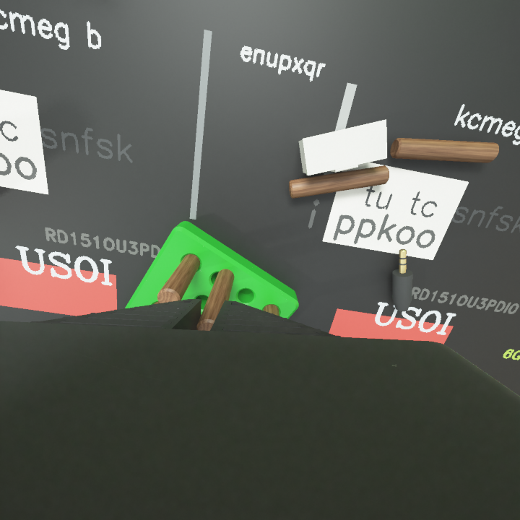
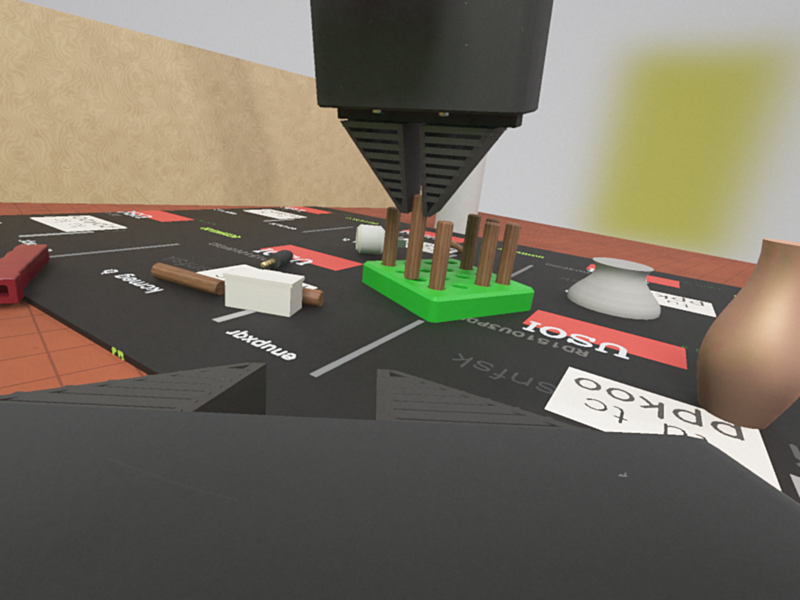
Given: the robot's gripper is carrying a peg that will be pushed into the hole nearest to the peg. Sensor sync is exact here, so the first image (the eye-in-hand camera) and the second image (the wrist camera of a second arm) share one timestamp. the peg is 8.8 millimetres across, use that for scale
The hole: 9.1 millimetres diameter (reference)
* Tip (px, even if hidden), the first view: x=226, y=276
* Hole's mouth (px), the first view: x=219, y=280
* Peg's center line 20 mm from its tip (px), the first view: x=220, y=294
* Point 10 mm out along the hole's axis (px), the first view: x=216, y=289
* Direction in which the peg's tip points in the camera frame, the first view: [0.01, -0.35, 0.94]
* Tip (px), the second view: x=411, y=278
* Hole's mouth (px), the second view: x=418, y=279
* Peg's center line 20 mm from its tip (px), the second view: x=415, y=244
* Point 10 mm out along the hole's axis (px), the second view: x=420, y=262
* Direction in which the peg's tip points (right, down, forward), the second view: [-0.12, 0.94, 0.33]
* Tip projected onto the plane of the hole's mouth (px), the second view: x=411, y=278
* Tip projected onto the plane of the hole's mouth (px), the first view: x=226, y=275
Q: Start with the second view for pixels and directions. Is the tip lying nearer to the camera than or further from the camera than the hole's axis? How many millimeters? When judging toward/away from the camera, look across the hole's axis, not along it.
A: 1 mm nearer
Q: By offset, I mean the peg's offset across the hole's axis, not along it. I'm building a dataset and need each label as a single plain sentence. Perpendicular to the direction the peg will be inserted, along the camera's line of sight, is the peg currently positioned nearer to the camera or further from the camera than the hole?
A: It is positioned nearer to the camera.
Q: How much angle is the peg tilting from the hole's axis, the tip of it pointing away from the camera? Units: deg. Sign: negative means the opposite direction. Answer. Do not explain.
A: 1
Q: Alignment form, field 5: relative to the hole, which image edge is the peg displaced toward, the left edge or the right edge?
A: Left edge
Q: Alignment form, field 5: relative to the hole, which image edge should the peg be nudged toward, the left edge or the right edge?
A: Right edge
